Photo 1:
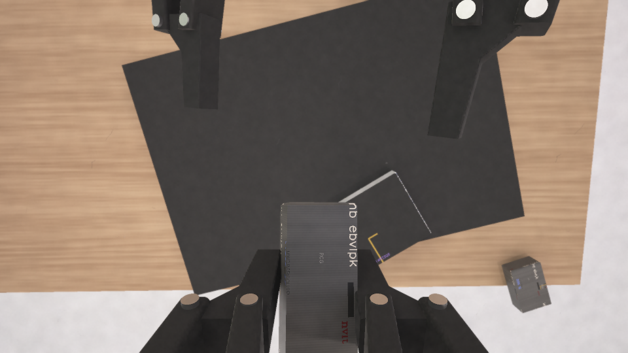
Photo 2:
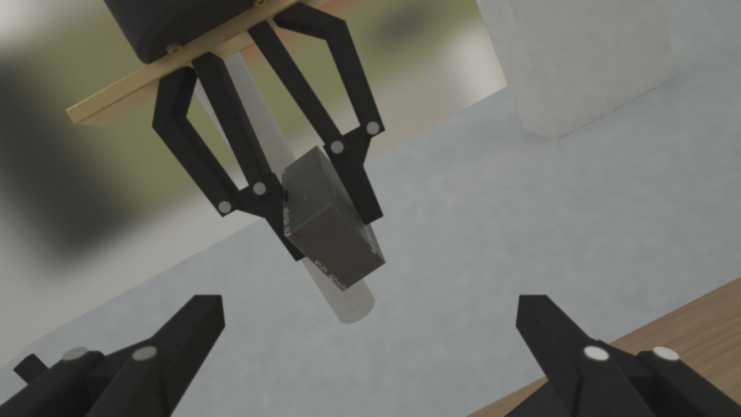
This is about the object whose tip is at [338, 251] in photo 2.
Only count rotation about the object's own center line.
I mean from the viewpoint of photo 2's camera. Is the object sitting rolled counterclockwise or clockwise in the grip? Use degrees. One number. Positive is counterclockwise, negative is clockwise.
9
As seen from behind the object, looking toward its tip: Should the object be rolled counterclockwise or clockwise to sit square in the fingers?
counterclockwise
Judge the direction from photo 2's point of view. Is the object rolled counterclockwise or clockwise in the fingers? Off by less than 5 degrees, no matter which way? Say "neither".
counterclockwise
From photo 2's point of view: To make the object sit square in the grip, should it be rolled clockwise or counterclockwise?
clockwise
